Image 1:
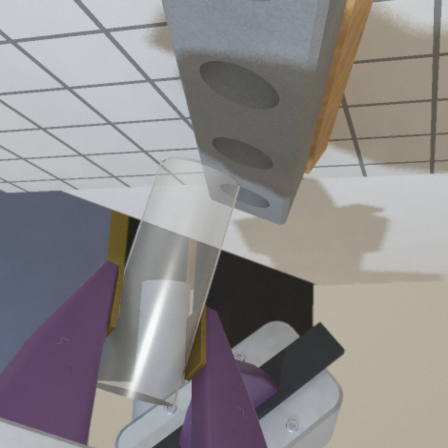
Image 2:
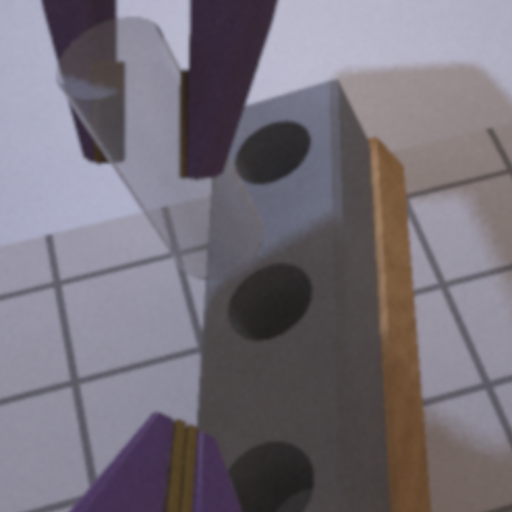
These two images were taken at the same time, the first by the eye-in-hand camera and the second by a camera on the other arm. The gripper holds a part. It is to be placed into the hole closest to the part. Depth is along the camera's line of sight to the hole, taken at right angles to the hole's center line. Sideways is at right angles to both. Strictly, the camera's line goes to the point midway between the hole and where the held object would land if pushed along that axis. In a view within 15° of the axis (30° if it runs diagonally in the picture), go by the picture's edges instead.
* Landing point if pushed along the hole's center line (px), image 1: [237, 87]
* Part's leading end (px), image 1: [201, 172]
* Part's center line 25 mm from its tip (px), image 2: [171, 160]
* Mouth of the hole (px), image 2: [269, 301]
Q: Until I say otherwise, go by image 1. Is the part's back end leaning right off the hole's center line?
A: Yes
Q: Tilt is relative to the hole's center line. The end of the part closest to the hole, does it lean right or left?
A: It leans left.
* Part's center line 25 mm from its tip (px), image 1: [167, 278]
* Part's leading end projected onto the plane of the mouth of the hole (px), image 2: [267, 305]
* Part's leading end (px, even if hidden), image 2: [221, 244]
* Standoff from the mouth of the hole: 22 mm
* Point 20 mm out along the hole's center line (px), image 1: [207, 162]
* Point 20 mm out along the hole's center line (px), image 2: [229, 246]
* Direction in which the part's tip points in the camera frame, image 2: [0.25, 0.54, 0.80]
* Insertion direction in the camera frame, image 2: [0.33, 0.53, 0.78]
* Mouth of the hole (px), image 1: [239, 86]
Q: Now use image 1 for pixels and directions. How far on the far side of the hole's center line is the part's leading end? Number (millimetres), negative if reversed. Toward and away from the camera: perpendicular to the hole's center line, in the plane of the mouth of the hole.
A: 1
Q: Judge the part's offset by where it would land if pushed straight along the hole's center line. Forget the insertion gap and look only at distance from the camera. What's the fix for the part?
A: Move it toward the camera.
